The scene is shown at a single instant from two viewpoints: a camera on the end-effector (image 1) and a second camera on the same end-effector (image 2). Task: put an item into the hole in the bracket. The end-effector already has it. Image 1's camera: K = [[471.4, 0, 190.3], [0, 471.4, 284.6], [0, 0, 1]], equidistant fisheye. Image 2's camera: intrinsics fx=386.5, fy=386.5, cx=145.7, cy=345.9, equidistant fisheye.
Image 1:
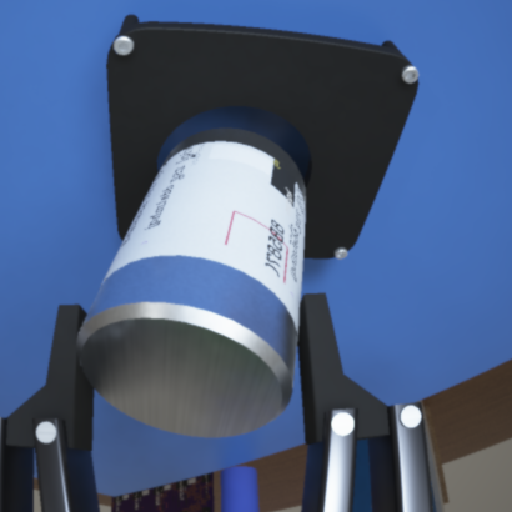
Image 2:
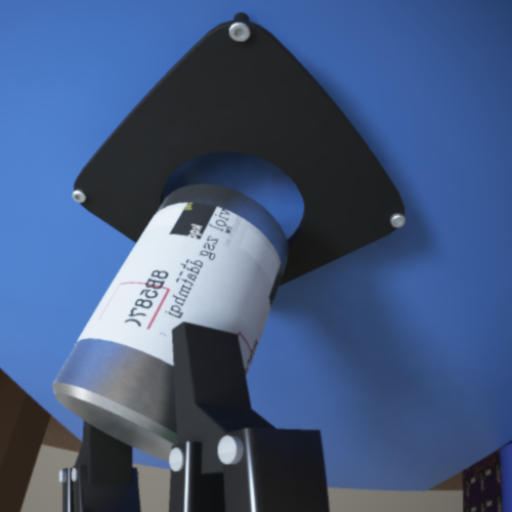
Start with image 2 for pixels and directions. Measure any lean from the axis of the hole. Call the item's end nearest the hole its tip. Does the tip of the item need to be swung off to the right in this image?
No.
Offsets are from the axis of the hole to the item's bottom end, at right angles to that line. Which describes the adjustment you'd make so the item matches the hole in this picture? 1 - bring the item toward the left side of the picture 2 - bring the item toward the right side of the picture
2
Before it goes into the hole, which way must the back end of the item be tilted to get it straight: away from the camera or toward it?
The back end must be tilted 5.5° toward the camera.
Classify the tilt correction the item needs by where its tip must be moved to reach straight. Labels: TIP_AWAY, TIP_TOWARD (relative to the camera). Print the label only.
TIP_AWAY
